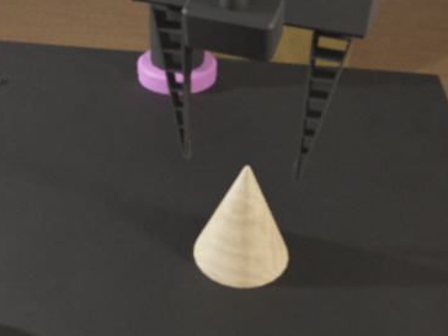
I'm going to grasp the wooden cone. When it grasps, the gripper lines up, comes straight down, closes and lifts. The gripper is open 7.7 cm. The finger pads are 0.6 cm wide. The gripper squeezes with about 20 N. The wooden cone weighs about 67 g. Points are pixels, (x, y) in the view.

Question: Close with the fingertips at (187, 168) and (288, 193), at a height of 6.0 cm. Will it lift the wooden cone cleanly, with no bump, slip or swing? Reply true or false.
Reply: false
